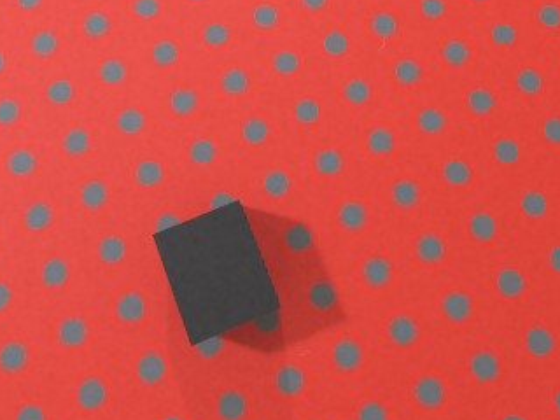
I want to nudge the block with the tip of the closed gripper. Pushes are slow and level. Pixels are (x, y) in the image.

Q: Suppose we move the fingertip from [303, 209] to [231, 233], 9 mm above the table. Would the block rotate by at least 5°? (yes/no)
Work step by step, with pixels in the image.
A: In the image, it goes mostly left.
The center of mass is at [219, 268].
The push's line passes above the center of mass.
Pushing left, above the center of mass, turns it counterclockwise.
Answer: yes
